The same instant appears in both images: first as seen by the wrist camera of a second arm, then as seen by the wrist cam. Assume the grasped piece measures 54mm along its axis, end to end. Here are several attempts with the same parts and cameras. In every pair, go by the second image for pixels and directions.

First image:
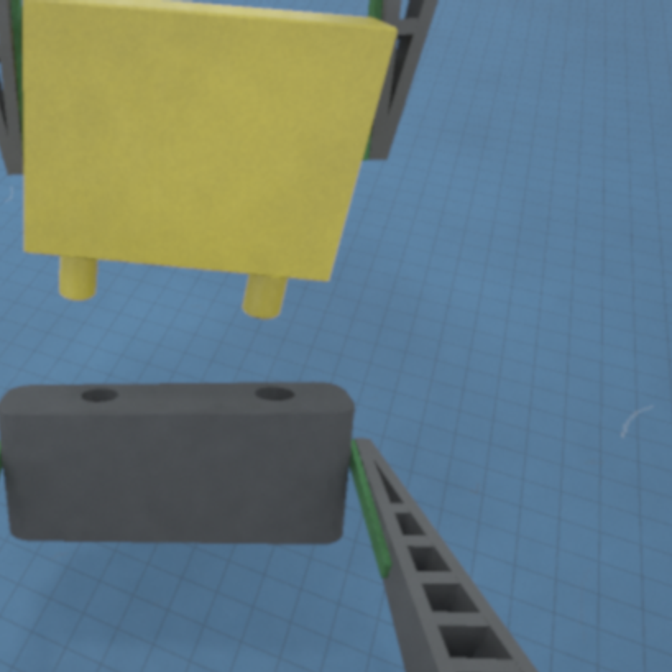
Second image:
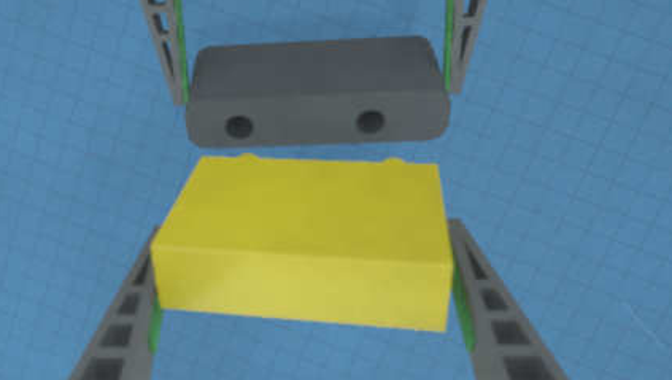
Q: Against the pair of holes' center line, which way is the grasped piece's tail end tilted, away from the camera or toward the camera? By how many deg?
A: toward, 14 deg
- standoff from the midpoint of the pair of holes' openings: 21 mm

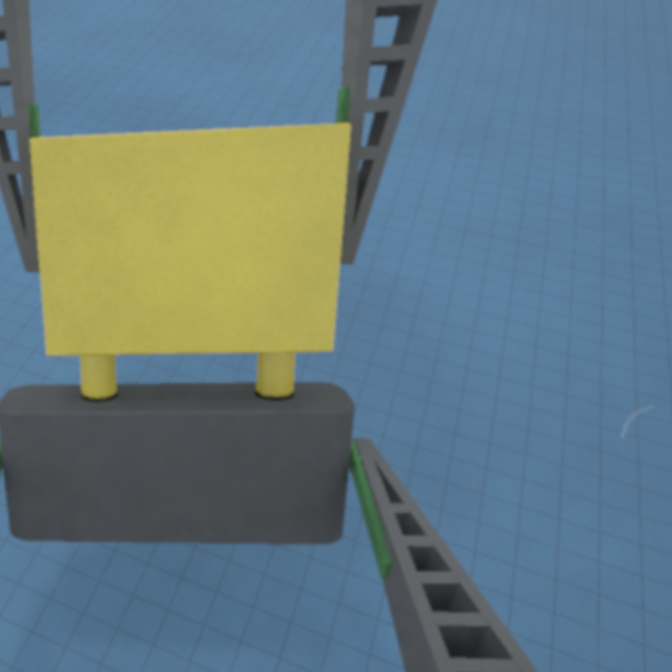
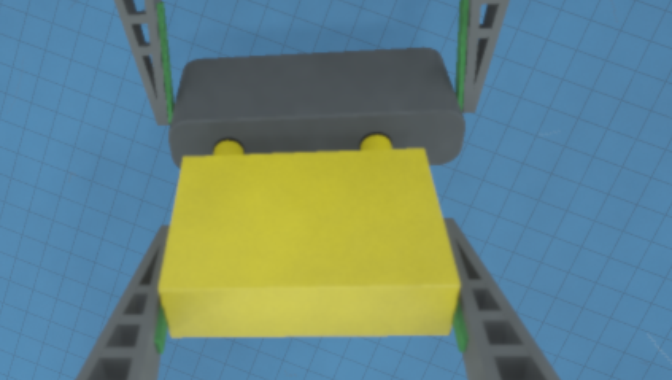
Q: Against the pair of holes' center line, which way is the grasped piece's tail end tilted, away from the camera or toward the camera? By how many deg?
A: 0 deg
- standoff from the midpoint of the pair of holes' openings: 0 mm

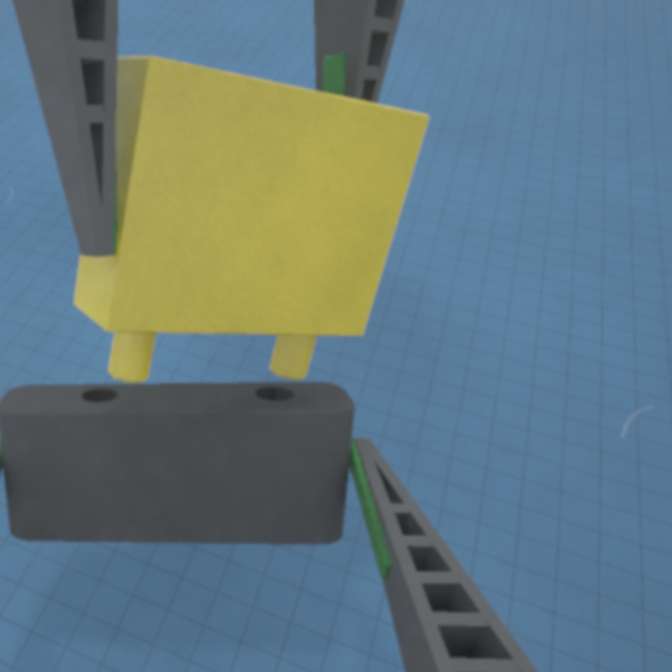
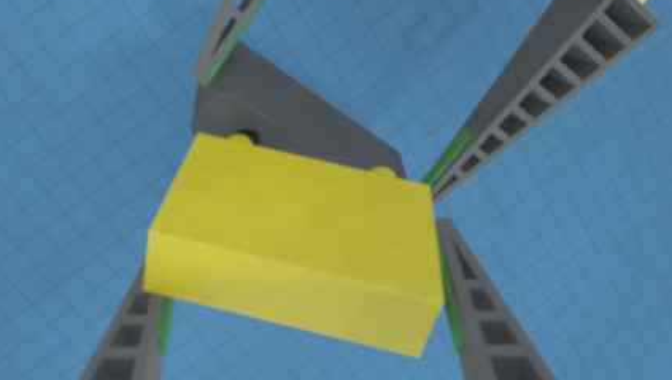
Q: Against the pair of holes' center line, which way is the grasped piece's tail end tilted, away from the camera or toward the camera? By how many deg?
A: toward, 8 deg
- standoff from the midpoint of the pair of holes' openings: 8 mm

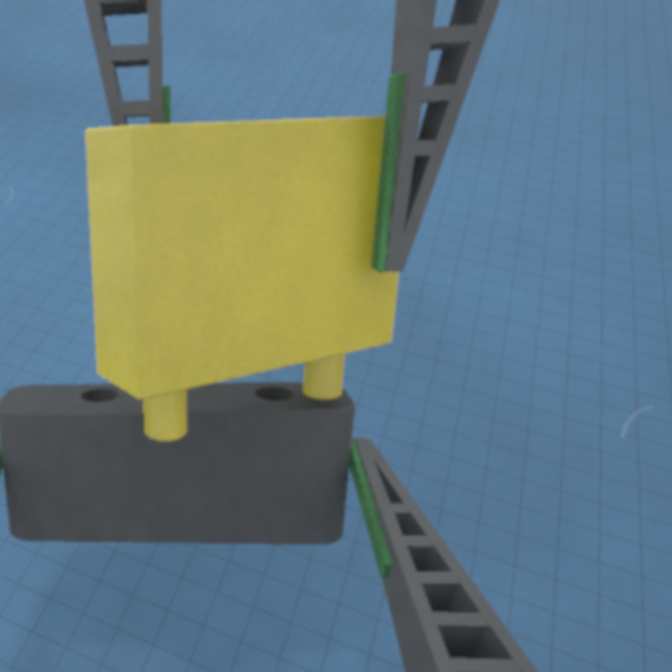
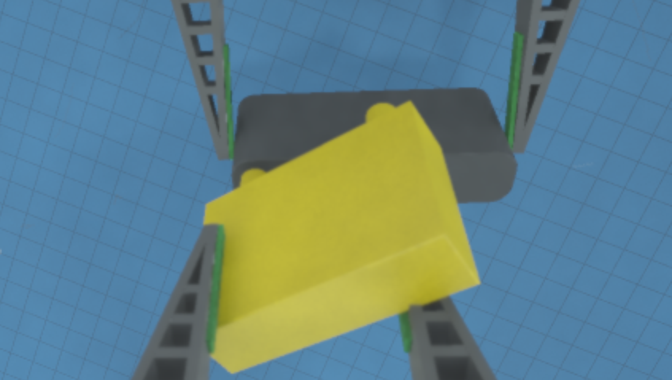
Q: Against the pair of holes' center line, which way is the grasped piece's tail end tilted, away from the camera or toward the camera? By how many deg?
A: 0 deg
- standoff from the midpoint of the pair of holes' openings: 1 mm
